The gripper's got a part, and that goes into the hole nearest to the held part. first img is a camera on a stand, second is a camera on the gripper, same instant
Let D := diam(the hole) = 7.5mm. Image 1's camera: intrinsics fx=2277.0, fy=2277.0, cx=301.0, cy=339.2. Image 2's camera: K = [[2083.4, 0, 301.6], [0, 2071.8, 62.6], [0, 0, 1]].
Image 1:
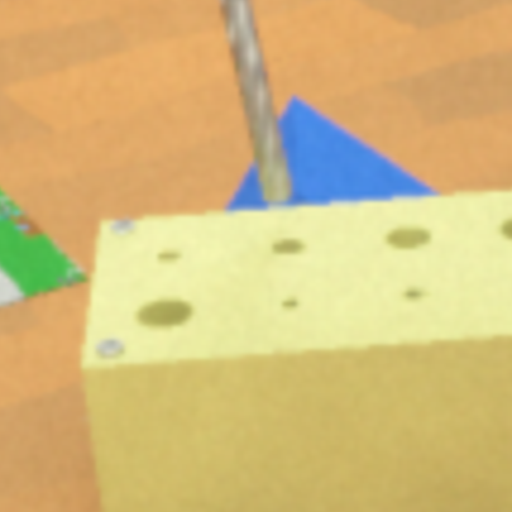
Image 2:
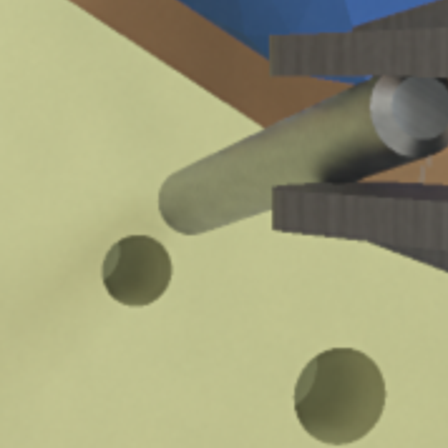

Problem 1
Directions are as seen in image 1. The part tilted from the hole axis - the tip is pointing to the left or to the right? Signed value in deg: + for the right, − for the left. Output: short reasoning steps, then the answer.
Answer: Tip at (279, 200)
30 mm back along its center line: (250, 71)
If it were straight, that would be at (268, 74)
The difference has a component of 16.9 px to the left
At about 4.65 px/mm, that's 16.9 / 4.65 = 3.6 mm
Its tail end leans asin(3.6 / 30) = 7° that way, so its tip points to the right
So: +7
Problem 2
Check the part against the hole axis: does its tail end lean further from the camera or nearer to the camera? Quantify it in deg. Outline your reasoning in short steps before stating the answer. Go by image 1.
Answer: If it were straight, the part would be seen about 64° from end-on
It's seen about 71° from end-on
Its tail end leans 71 - 64 = 7° further from the camera, so its tip points nearer to the camera
So: Further, 7°
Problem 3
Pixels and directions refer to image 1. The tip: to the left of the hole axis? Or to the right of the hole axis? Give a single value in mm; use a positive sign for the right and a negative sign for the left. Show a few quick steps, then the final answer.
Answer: Tip at (279, 200), hole at (288, 246)
Gap along the axis ≈ 7.6 mm
Pushed straight in, it lands at (282, 231)
Its miss has a component of 4.6 px to the left
Scale that way ≈ 4.52 px/mm
Offset = 4.6 / 4.52 = 1.0 mm
So: -1.0
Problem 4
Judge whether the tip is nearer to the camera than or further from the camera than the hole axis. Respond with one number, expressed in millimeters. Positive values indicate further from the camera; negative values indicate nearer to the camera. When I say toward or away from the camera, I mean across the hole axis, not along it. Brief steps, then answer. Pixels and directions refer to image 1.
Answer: Image 1: tip at (279, 200), hole at (288, 246)
Image 2: tip at (188, 202), hole at (137, 270)
Let g be the gap along the axis, d the offset away from image 1's camera, and s the offset to the right in image 1
s ≈ -1.0 mm
In image 1 it looks 10.4 mm out along the axis: 0.89 g + 0.45 d = 10.4
In image 2 it looks -8.1 mm across the axis (down is positive): -0.99 d + 0.16 s = -8.1
Solving: g = 7.6 mm, d = 8.0 mm
So: +8.0
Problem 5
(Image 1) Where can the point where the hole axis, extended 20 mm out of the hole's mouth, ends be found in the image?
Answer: (280, 164)
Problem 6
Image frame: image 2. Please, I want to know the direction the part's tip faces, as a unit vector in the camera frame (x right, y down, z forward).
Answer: [-0.28, 0.16, 0.95]
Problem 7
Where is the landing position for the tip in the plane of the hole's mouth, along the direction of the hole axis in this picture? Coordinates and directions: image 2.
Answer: (167, 197)
